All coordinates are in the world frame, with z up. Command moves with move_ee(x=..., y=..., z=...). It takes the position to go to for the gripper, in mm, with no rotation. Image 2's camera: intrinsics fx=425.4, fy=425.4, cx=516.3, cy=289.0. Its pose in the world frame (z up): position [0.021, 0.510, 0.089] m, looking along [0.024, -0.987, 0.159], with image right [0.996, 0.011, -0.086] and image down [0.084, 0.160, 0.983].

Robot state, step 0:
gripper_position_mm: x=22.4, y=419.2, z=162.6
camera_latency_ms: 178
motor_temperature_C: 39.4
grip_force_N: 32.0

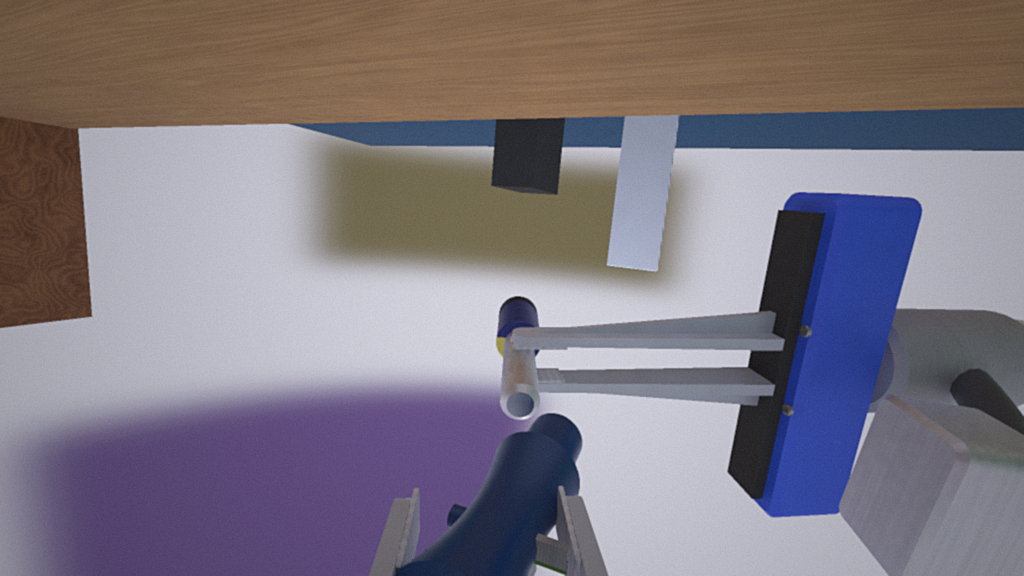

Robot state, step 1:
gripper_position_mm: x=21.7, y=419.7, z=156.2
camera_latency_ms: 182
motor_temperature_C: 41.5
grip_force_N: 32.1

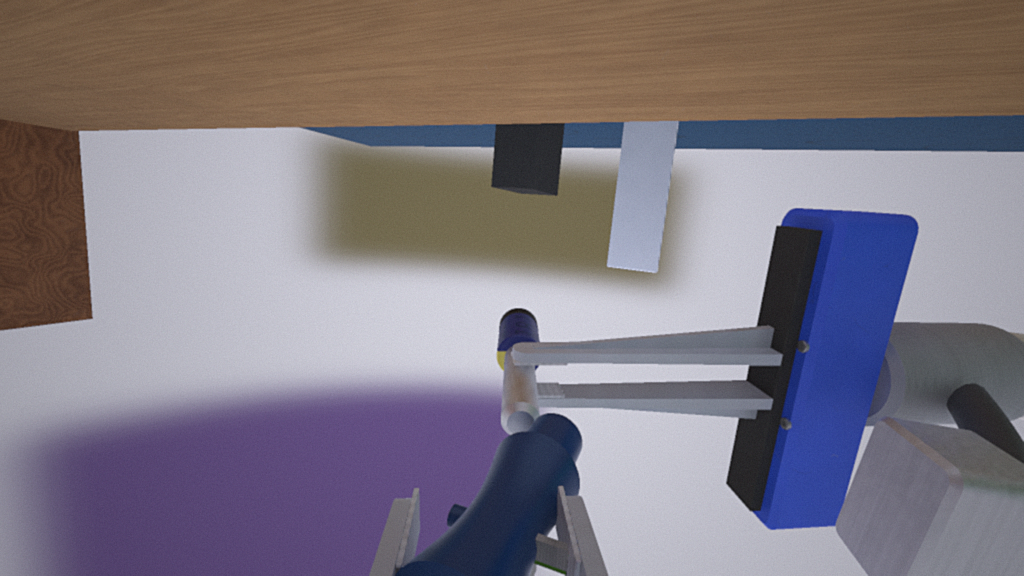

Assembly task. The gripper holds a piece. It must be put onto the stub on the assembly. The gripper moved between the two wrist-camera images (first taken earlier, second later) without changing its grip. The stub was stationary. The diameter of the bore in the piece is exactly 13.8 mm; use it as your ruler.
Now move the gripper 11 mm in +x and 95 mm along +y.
move_ee(x=32.7, y=514.7, z=156.2)
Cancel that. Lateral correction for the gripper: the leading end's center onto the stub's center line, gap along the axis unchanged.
move_ee(x=10.5, y=419.9, z=154.1)
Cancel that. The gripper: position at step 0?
x=22.4, y=419.2, z=162.6
